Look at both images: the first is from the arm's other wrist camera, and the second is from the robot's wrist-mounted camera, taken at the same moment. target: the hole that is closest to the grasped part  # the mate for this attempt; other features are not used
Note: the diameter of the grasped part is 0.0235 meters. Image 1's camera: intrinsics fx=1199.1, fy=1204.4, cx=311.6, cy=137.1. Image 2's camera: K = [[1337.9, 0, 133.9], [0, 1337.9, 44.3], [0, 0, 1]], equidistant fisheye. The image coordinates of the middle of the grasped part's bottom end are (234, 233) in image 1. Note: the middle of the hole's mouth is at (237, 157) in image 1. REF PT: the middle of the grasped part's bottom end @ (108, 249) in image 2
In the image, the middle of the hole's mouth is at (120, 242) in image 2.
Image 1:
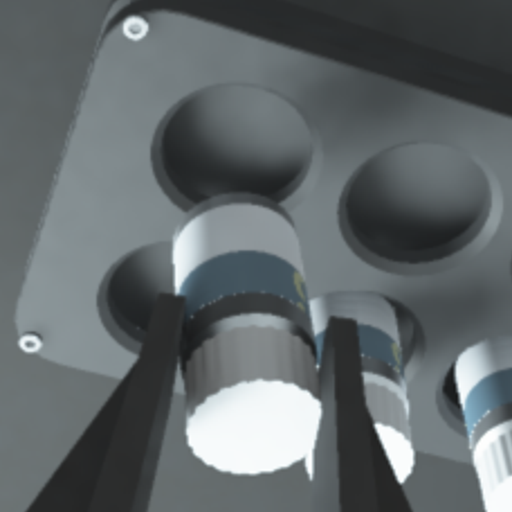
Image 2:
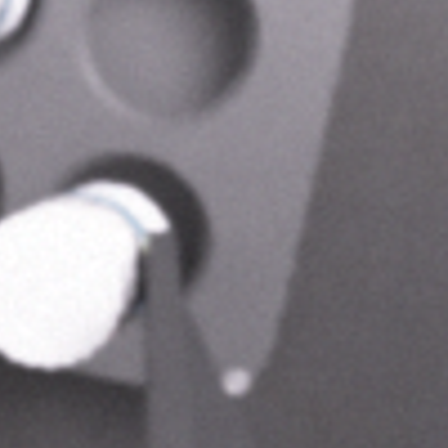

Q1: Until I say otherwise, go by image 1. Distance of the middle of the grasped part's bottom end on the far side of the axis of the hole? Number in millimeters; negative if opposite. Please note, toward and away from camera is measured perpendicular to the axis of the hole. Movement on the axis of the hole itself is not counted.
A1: 3
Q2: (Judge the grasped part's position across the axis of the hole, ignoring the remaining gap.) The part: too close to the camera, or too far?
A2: Too far
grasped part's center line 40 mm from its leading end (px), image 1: (252, 391)
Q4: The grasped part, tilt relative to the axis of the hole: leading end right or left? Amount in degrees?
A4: left, 5°
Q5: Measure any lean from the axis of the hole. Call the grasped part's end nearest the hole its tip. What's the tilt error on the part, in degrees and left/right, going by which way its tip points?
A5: 5° left
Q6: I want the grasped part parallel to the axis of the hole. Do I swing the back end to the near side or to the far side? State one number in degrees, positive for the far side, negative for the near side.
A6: -4
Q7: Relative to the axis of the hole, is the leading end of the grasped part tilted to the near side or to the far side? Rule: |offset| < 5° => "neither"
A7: neither
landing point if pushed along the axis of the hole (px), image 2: (120, 228)
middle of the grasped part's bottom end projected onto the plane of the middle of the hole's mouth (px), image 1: (236, 168)
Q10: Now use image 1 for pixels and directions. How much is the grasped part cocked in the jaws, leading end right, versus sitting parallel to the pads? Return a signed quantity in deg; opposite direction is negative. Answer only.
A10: -10
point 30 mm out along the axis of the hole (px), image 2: (105, 273)
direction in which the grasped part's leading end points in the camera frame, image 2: [0.17, 0.03, 0.98]
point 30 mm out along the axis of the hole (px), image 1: (235, 245)
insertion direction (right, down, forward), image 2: [0.08, -0.03, 1.00]
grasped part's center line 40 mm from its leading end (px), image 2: (57, 281)
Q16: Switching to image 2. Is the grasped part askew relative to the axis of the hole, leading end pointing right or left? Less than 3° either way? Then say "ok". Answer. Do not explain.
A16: right
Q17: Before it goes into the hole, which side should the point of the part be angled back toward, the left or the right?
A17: It should be angled back toward the left.
